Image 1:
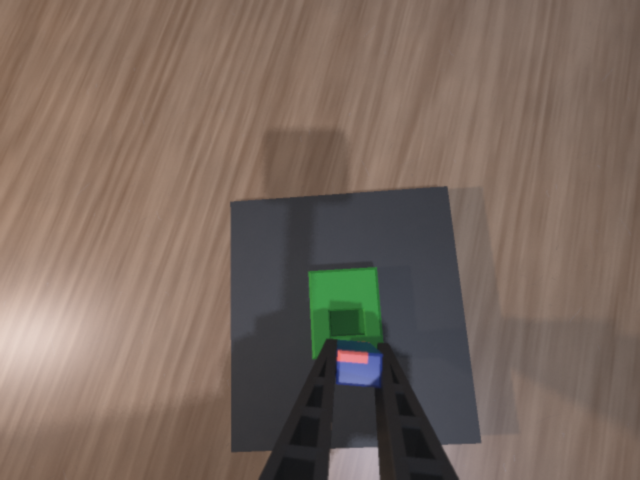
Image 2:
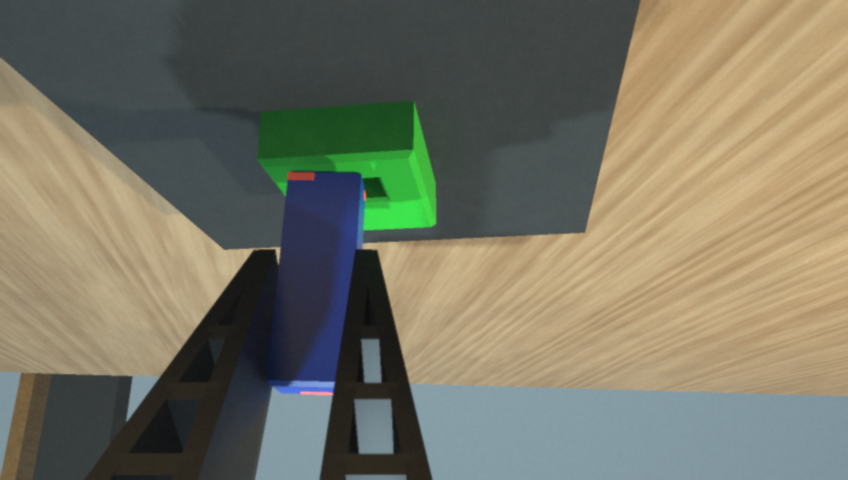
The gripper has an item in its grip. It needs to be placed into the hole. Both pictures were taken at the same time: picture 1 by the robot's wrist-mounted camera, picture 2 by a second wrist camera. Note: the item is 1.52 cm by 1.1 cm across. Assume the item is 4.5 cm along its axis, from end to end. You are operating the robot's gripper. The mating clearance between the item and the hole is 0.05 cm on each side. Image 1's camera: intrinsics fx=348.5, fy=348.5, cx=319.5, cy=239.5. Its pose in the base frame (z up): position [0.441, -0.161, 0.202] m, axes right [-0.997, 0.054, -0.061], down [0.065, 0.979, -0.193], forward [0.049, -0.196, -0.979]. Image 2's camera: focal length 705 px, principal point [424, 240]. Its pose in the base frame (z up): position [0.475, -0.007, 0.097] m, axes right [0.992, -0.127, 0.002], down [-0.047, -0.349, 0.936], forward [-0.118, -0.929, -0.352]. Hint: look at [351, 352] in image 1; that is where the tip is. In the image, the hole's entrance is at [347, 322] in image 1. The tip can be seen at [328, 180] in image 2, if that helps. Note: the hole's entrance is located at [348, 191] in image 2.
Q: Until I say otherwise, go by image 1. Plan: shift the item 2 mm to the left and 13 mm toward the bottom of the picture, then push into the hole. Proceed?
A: Not yet. That move goes the wrong way. Twist the item 7° anticlockwise, as seen from its tail end. Shift the item 2 mm to the left and 13 mm toward the top of the picture. Then push it straight in.
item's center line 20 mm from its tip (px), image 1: [354, 358]
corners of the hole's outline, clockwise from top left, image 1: [329, 311], [363, 309], [365, 334], [331, 336]
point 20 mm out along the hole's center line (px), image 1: [348, 324]
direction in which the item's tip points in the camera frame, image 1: [0.03, 0.19, 0.98]
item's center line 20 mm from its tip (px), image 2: [321, 269]
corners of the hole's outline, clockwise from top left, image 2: [307, 182], [377, 178], [387, 200], [321, 203]
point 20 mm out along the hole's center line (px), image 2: [345, 273]
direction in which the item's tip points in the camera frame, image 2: [0.03, -0.94, 0.35]
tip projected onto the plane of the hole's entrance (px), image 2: [329, 166]
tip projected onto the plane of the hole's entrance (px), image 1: [351, 351]
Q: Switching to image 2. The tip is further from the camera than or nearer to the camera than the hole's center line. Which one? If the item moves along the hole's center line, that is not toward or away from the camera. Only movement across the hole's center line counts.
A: nearer
